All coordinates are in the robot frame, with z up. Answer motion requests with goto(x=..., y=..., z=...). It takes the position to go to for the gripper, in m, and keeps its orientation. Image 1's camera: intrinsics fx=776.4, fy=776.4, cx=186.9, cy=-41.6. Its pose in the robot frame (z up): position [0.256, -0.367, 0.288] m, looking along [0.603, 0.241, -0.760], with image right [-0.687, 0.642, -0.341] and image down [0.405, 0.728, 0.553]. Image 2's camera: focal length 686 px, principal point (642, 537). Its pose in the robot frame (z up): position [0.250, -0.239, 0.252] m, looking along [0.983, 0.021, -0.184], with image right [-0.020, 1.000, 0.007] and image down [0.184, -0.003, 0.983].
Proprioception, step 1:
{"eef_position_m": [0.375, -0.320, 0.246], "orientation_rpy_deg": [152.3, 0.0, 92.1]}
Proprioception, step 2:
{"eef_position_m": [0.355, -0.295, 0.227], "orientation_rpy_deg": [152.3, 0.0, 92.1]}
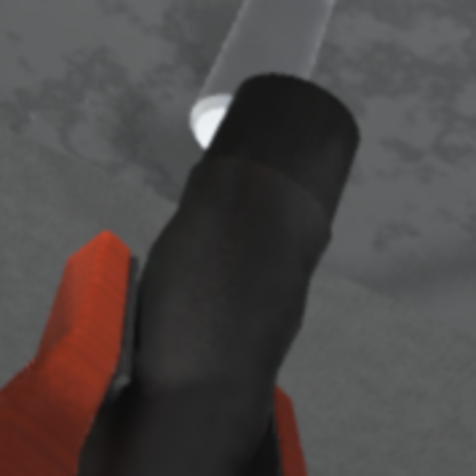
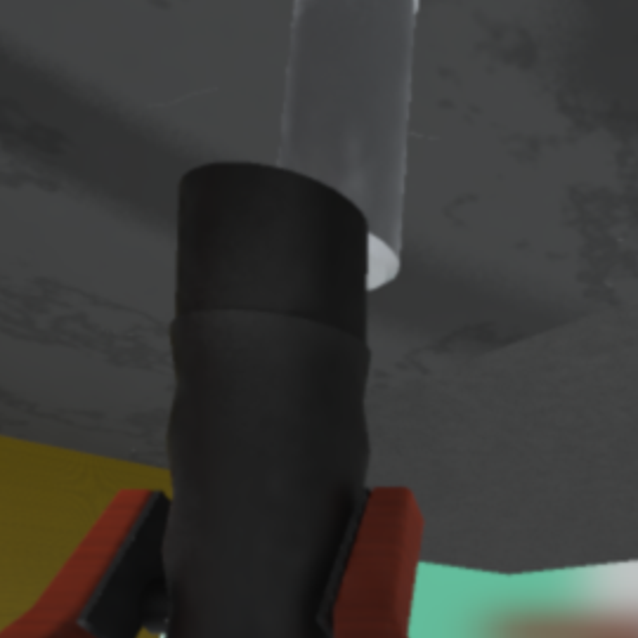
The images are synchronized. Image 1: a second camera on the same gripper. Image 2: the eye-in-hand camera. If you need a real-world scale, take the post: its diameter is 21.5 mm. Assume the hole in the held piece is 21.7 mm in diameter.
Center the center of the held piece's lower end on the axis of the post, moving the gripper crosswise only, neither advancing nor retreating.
goto(x=0.373, y=-0.294, z=0.227)
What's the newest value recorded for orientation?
[152.3, 0.0, 92.1]
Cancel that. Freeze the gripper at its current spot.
goto(x=0.355, y=-0.295, z=0.227)
